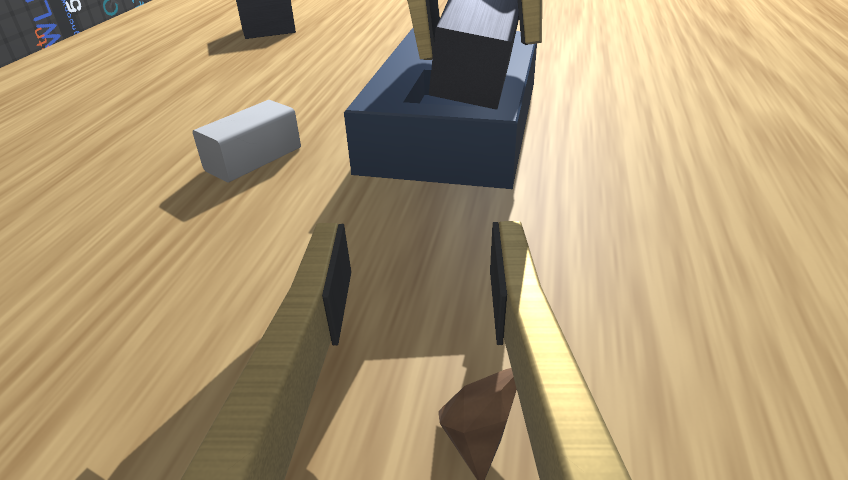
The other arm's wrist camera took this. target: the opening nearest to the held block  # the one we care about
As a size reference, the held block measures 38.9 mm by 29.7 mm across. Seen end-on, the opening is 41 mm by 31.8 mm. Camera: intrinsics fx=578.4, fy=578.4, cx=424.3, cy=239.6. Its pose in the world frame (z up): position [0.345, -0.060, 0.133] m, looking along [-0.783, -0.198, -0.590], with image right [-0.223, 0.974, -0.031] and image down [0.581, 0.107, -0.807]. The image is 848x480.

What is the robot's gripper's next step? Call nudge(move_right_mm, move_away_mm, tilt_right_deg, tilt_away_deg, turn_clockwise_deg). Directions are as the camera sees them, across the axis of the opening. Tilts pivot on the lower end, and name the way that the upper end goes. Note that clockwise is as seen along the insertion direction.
nudge(-10.6, 8.2, -7, 13, 0)
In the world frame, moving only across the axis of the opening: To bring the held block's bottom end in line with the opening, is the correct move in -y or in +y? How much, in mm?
-y, 11.9 mm
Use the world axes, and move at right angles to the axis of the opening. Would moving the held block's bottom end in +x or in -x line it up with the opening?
-x
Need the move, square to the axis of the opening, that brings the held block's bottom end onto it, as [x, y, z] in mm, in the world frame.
[-6.2, -11.9, 0.0]
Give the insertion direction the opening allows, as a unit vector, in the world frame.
[0.00, 0.00, -1.00]
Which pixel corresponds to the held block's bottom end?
[470, 77]
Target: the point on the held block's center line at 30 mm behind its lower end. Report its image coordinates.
[481, 13]
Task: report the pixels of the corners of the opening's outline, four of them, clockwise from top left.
[423, 69], [487, 72], [474, 106], [402, 102]
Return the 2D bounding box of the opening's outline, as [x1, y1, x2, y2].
[402, 69, 487, 106]
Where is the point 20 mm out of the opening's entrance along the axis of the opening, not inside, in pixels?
[447, 43]
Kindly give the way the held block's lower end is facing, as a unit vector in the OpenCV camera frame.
[-0.08, 0.65, 0.76]
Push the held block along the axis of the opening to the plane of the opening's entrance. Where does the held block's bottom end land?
[470, 93]
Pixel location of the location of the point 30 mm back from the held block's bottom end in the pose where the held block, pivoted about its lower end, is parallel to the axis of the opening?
[472, 7]
